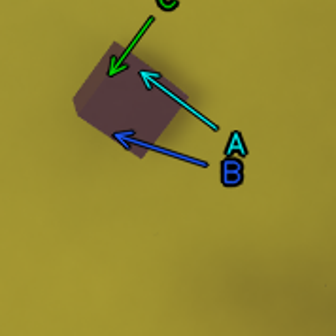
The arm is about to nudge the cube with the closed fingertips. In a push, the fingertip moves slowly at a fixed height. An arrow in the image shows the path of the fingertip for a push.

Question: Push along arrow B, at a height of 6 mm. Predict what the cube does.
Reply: It slides, and turns clockwise by about 35° (seen from above).
